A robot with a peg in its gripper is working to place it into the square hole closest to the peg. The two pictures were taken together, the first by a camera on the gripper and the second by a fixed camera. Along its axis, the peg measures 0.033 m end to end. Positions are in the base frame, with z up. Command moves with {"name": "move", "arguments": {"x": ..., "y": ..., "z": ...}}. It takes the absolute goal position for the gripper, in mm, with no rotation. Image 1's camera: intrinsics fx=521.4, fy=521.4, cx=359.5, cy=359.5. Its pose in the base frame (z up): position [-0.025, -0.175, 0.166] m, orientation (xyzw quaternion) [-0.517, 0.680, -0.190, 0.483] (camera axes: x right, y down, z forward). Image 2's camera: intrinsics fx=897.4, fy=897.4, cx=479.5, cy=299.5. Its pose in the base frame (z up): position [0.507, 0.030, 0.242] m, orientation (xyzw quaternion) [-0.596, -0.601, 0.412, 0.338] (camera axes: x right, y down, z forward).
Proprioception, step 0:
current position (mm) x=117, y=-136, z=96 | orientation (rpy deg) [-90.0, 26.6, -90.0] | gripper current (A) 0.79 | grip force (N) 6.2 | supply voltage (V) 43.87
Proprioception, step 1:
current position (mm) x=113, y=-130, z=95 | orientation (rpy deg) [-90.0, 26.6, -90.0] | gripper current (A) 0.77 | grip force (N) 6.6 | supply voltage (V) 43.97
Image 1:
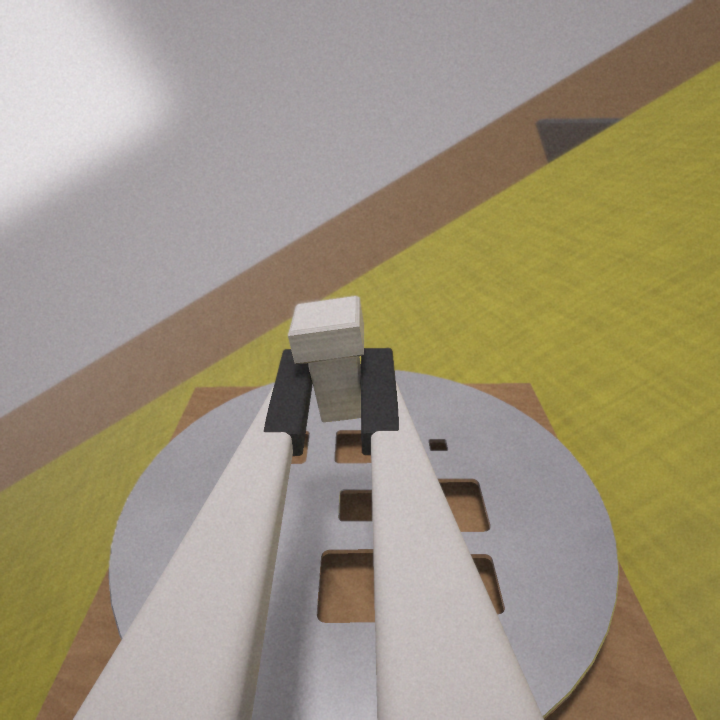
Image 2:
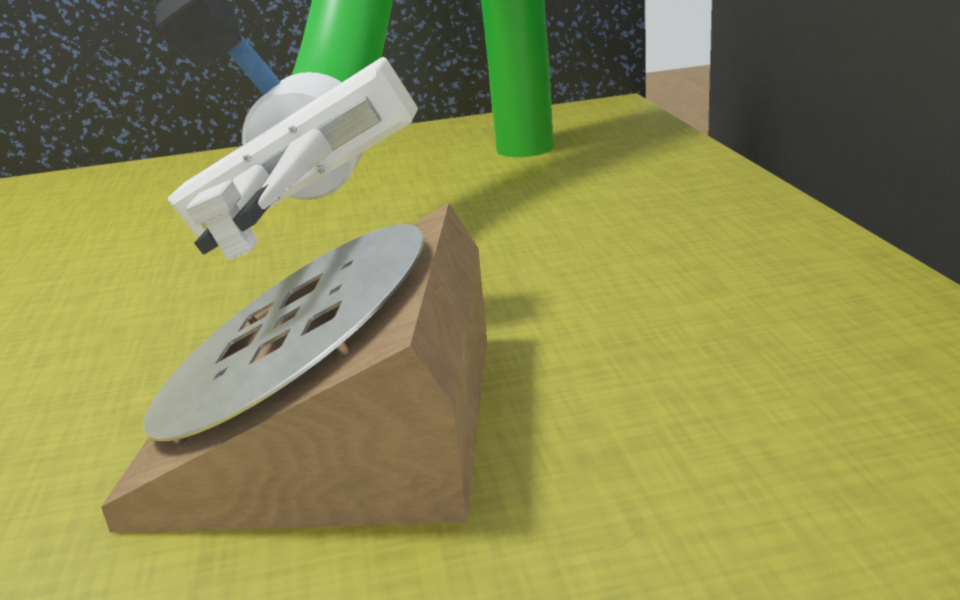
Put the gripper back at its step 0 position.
{"name": "move", "arguments": {"x": 117, "y": -136, "z": 96}}
